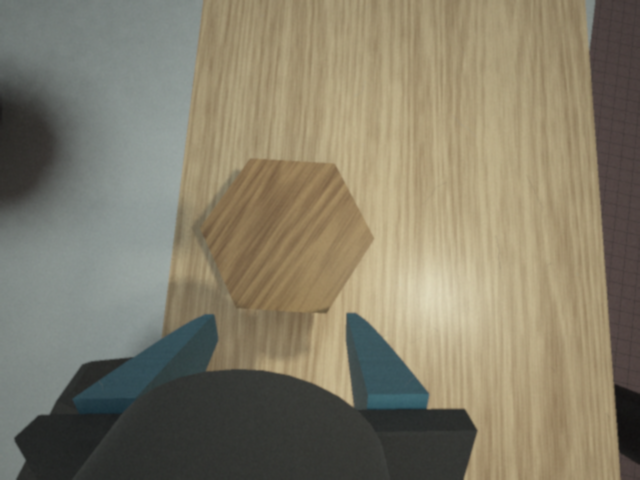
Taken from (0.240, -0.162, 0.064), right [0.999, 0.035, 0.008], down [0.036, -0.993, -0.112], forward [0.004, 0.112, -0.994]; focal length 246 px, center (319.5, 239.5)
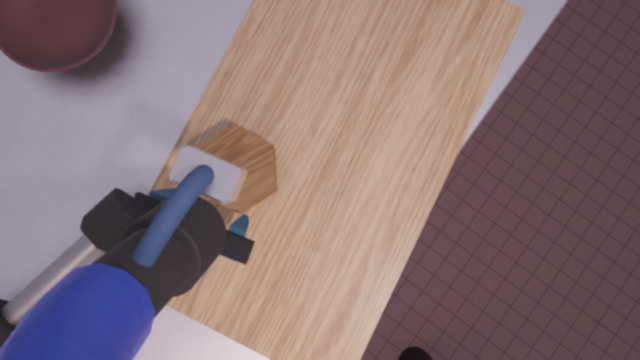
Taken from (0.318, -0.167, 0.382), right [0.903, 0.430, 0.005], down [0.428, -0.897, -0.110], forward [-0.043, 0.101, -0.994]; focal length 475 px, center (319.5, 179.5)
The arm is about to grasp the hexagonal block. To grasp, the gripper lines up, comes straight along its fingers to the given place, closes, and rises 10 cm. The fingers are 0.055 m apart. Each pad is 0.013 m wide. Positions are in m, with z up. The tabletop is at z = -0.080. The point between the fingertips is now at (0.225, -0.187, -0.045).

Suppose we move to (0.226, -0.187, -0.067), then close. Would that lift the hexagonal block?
No
